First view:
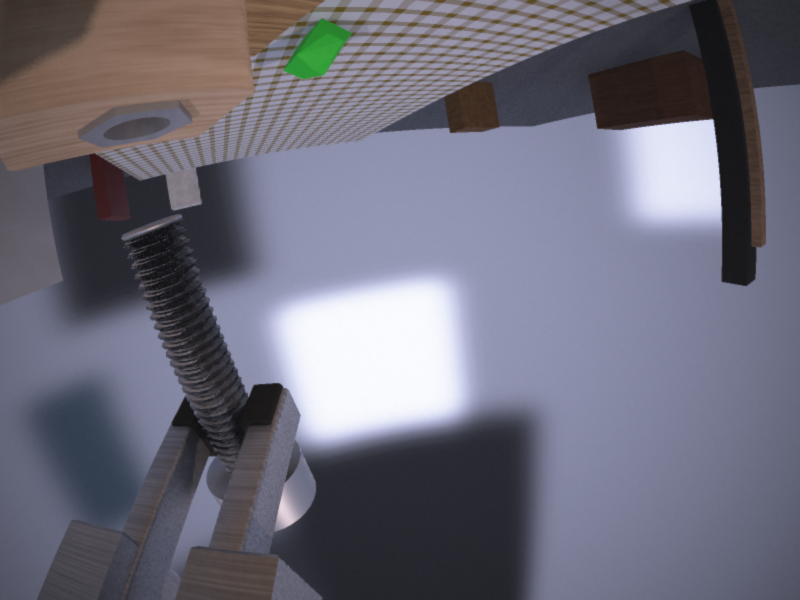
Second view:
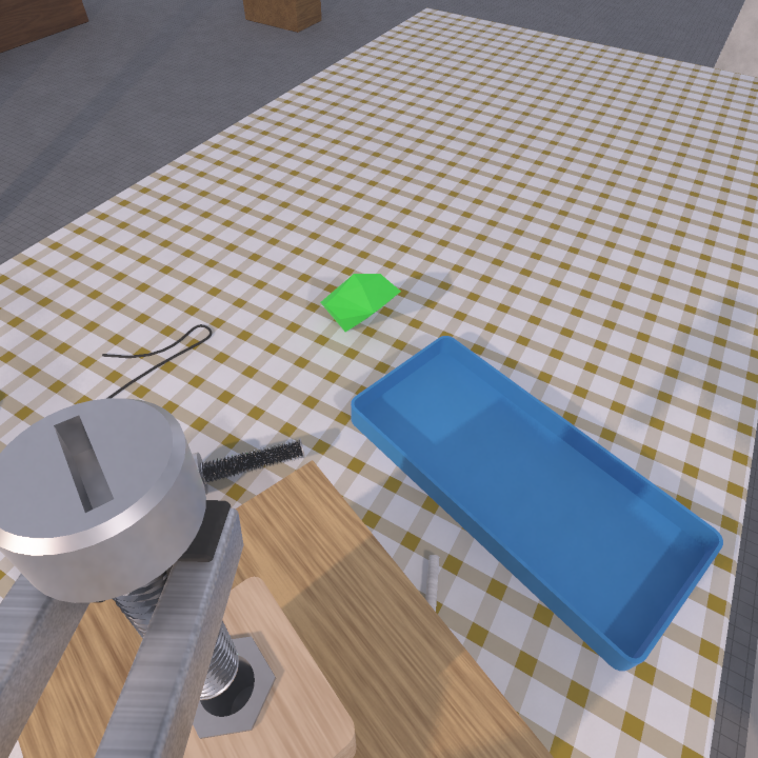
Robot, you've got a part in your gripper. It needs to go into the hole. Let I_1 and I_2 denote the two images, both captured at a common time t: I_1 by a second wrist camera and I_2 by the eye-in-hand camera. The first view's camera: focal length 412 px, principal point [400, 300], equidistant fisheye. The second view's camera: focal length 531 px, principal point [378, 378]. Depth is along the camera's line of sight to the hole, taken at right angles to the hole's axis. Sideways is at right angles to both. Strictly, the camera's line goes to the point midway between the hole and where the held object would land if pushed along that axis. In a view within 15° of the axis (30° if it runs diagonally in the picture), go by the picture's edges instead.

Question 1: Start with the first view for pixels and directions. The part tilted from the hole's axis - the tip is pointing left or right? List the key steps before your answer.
Tip at [150, 224]
50 mm back along its center line: [222, 405]
If it were straight, that would be at [205, 420]
The difference has a component of 21.0 px right
At about 3.68 px/mm, that's 21.0 / 3.68 = 5.7 mm
Its tail end leans asin(5.7 / 50) = 7° that way, so its tip points left
Answer: Left

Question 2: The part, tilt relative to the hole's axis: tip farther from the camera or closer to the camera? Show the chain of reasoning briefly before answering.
If it were straight, the part would be seen about 87° from end-on
It's seen about 92° from end-on
Its tail end leans 92 - 87 = 5° farther from the camera, so its tip points closer to the camera
Answer: Closer
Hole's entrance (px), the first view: [137, 129]
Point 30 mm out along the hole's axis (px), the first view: [156, 254]
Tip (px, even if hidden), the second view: [209, 668]
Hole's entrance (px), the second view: [226, 684]
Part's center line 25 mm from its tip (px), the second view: [185, 629]
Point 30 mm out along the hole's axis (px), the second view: [203, 662]
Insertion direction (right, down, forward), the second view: [-0.02, 0.64, 0.77]
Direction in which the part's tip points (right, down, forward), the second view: [0.01, 0.74, 0.68]
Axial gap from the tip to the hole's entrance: 22.9 mm
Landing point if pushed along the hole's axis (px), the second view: [226, 684]
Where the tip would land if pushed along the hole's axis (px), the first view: [136, 129]
